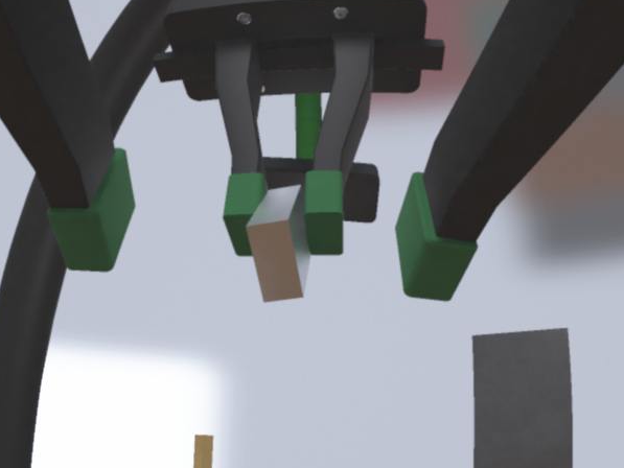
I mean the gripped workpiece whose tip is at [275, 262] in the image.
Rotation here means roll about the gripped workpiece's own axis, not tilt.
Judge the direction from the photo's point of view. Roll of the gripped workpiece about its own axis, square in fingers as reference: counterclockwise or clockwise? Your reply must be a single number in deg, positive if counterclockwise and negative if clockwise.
+8
